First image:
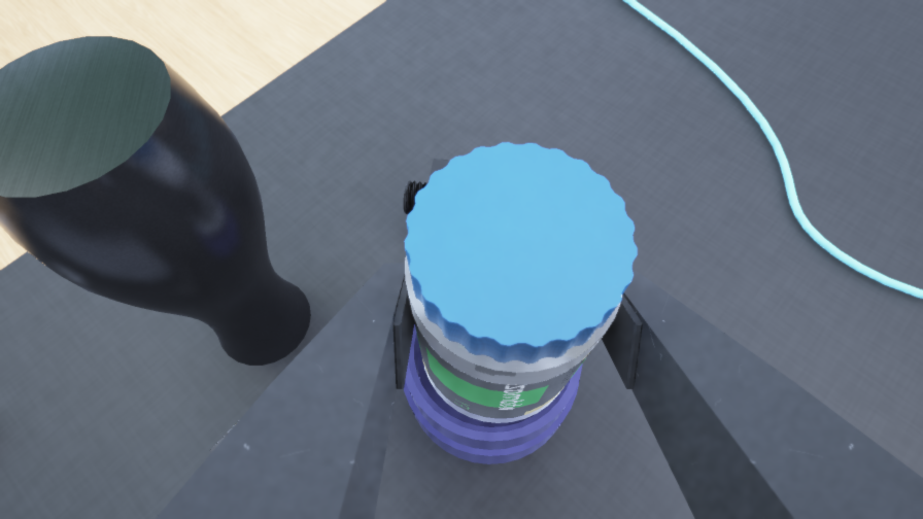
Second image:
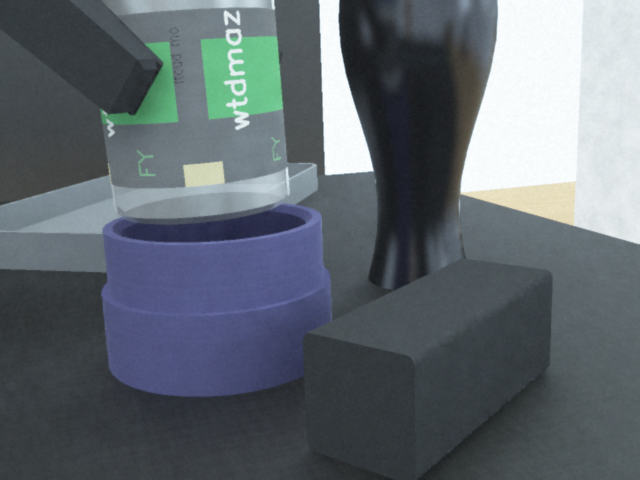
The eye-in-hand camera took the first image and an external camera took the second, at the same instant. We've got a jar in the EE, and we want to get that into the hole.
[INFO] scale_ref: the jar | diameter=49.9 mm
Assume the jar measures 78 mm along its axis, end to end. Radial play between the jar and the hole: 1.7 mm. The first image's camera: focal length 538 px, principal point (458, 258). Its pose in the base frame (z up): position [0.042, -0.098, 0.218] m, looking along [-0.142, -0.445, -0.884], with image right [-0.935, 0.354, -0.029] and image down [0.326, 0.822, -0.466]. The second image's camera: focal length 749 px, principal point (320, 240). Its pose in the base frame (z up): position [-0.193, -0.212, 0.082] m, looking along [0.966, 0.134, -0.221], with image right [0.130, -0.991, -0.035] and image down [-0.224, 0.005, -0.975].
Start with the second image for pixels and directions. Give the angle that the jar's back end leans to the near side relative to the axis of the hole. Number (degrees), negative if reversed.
0
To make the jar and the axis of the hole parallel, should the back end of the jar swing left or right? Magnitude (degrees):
right, 2°
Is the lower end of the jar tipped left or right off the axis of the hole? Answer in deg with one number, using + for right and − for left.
+2
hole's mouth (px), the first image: (490, 346)
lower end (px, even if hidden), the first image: (496, 347)
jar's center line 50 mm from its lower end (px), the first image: (508, 288)
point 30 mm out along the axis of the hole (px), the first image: (493, 313)
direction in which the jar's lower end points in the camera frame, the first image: [0.00, 0.44, 0.90]
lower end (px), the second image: (204, 206)
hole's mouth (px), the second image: (213, 220)
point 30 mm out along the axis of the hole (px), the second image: (206, 115)
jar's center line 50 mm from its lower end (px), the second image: (184, 27)
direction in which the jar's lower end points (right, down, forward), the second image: [0.07, 0.97, 0.23]
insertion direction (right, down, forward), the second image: [0.04, 0.97, 0.22]
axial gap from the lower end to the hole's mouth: 4.2 mm
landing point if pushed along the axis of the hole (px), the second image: (205, 220)
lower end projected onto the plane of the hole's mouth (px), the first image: (496, 351)
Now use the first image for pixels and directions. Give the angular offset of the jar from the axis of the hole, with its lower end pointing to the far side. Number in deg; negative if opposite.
+1
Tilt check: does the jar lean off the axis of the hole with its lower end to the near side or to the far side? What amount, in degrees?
far side, 1°
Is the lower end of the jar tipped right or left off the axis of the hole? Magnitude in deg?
left, 2°
